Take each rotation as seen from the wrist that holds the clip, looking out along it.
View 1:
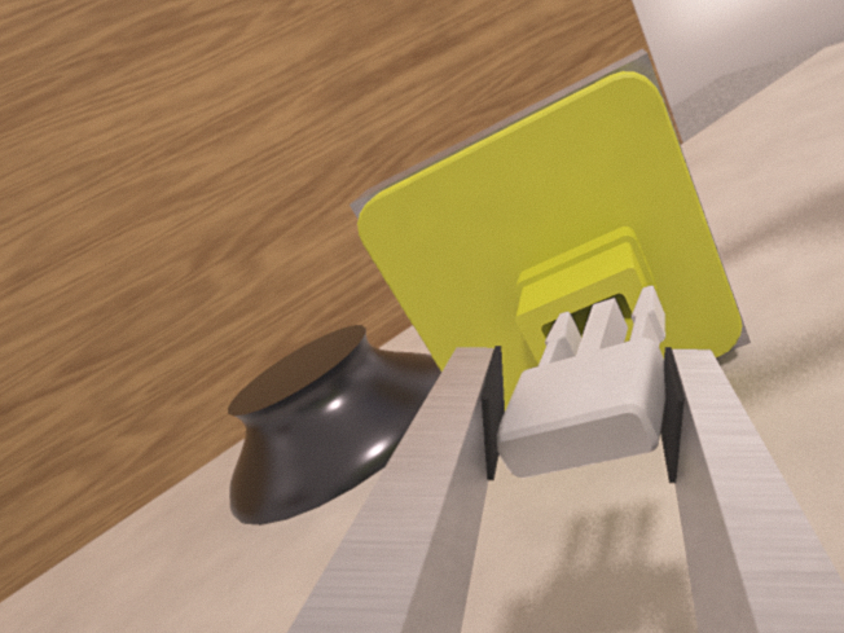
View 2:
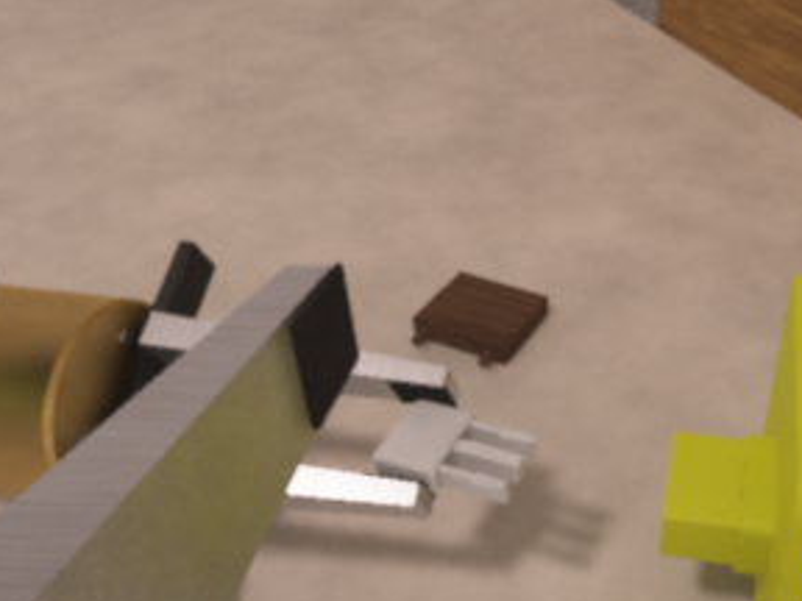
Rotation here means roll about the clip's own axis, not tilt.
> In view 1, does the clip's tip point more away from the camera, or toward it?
Away

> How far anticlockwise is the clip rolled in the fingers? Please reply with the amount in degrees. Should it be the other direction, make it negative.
25
